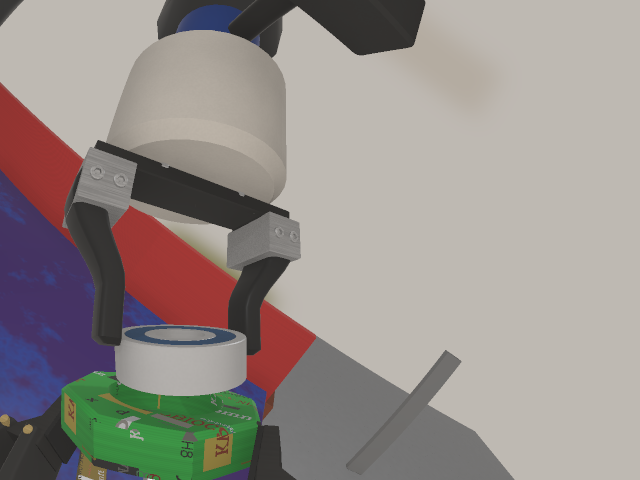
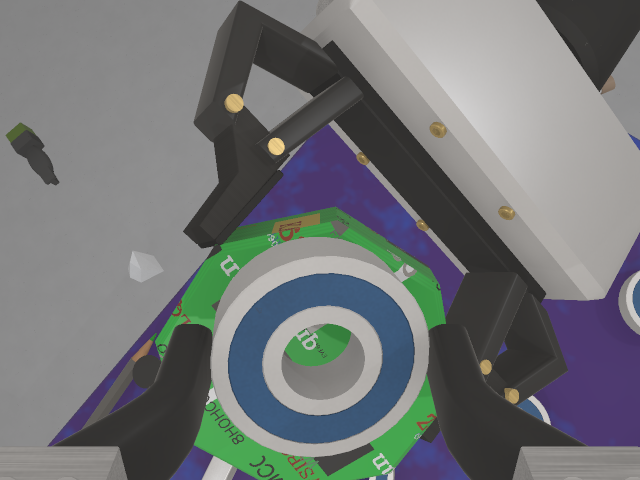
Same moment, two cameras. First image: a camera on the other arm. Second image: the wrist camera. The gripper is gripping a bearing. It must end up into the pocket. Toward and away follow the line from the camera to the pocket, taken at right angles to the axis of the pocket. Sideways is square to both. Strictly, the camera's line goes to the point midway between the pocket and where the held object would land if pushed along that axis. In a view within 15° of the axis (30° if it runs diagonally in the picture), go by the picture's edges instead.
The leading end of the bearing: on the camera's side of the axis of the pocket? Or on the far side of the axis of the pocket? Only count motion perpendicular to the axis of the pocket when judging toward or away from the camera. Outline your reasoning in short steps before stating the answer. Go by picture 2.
Picture 2: leading end at (314, 332), pocket at (305, 371)
Picture 1: leading end at (181, 374), pocket at (165, 395)
Let g be the gap along the axis, d the offset away from picture 2's camera, and s the offset to the right in picture 2
s ≈ 1.9 mm
In picture 2 it looks -9.0 mm out along the axis: 0.49 g + 0.87 d - 0.01 s = -9.0
In picture 1 it looks 8.1 mm out along the axis: 0.96 g + 0.26 d - 0.1 s = 8.1
Solving: g = 13.5 mm, d = -17.9 mm
=> camera's side

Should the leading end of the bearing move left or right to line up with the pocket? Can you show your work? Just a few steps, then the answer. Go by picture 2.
Leading end at (314, 332), pocket at (305, 371)
Gap along the axis ≈ 13.4 mm
Pushed straight in, it lands at (314, 309)
Its miss has a component of 7.3 px right
Scale that way ≈ 3.83 px/mm
Offset = 7.3 / 3.83 = 1.9 mm
=> left

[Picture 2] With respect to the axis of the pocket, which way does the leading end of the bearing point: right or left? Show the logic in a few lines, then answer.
Leading end at (314, 332)
10 mm back along its center line: (320, 352)
If it were straight, that would be at (313, 352)
The difference has a component of 6.5 px right
At about 4.64 px/mm, that's 6.5 / 4.64 = 1.4 mm
Its back end leans asin(1.4 / 10) = 8° that way, so its leading end points left
=> left
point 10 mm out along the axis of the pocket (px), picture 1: (167, 371)
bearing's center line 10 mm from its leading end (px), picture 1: (180, 347)
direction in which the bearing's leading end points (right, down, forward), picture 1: [-0.02, 0.99, -0.11]
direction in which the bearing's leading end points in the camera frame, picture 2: [-0.14, -0.27, 0.95]
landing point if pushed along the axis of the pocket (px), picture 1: (178, 410)

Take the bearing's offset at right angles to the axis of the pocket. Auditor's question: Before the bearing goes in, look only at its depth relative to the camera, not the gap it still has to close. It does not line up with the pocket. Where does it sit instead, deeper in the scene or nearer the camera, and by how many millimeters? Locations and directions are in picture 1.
Nearer the camera, 17.3 mm

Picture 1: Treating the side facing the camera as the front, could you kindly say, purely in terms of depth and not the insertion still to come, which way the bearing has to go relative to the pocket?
Toward the back
